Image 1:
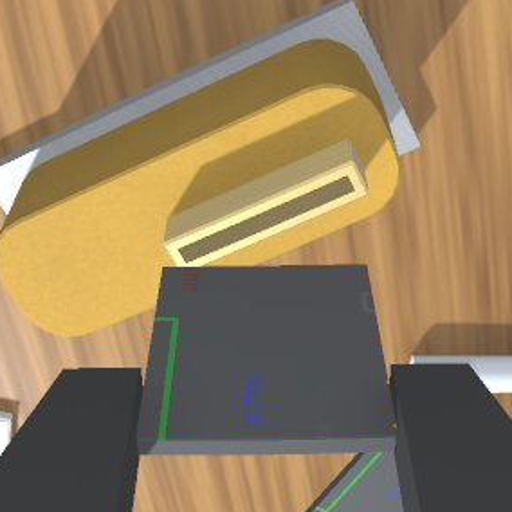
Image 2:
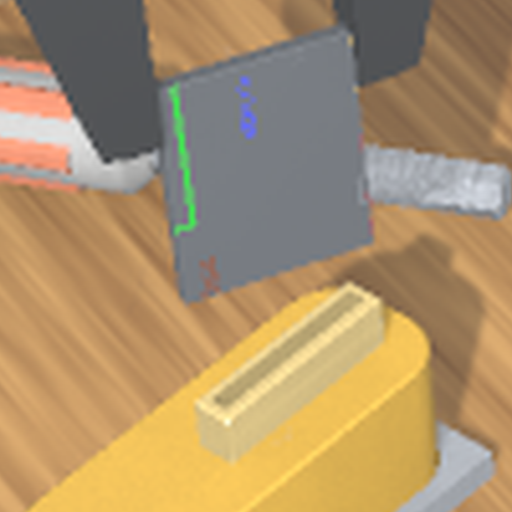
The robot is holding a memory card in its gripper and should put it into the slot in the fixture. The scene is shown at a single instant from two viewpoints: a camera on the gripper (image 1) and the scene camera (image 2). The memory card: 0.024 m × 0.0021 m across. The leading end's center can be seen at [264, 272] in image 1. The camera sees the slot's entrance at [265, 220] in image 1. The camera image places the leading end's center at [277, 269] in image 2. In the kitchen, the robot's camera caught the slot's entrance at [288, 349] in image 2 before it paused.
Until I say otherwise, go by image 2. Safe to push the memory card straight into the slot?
No. Roll the memory card 25° counterclockwise, as seen from its rear end. Then guide it straight in.
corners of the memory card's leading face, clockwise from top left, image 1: [162, 265], [366, 263], [365, 278], [163, 281]
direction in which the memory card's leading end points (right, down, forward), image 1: [0.00, -0.39, 0.92]
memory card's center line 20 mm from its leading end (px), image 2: [260, 138]
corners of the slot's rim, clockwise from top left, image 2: [210, 399], [349, 290], [364, 299], [225, 408]
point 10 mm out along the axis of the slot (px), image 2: [280, 287]
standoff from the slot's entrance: 12.8 mm
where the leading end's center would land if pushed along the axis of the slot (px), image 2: [287, 349]
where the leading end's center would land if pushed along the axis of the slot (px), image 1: [263, 220]
